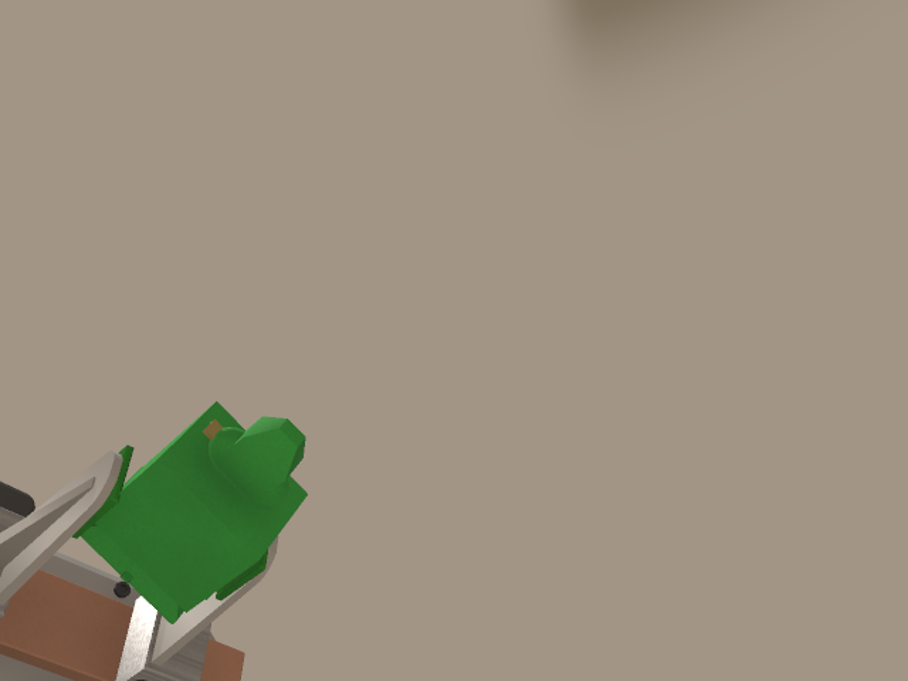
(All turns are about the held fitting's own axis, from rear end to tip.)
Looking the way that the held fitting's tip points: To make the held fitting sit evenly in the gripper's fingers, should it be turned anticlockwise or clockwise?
Clockwise
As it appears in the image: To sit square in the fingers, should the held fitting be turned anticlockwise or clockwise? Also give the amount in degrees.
24° anticlockwise
